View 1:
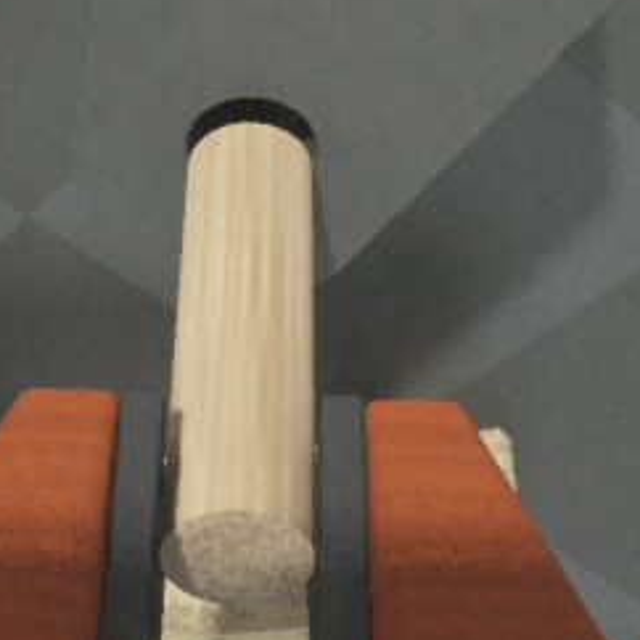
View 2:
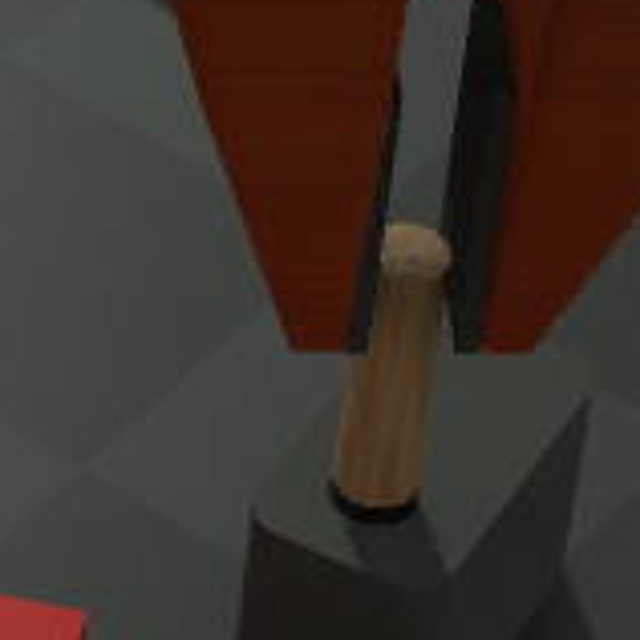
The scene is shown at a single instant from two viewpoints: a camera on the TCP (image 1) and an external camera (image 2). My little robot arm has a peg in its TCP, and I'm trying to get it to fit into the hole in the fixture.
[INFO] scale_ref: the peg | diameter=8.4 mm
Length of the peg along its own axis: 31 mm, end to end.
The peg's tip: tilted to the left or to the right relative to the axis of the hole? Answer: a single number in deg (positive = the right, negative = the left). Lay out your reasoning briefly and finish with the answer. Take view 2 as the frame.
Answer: Tip at [376, 478]
30 mm back along its center line: [406, 260]
If it were straight, that would be at [406, 261]
The difference has a component of 0.3 px to the left
At about 10.34 px/mm, that's 0.3 / 10.34 = 0.0 mm
Its rear end leans asin(0.0 / 30) = 0° that way
So: 0
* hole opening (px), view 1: [251, 149]
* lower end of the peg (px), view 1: [250, 169]
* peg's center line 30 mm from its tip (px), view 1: [237, 543]
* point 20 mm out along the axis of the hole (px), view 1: [244, 373]
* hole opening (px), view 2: [374, 492]
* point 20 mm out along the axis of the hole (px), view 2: [394, 350]
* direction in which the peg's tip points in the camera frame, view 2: [-0.05, 0.69, 0.72]
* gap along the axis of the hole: 2.1 mm
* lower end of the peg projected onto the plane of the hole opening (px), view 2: [374, 492]
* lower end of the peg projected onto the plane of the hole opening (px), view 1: [251, 149]
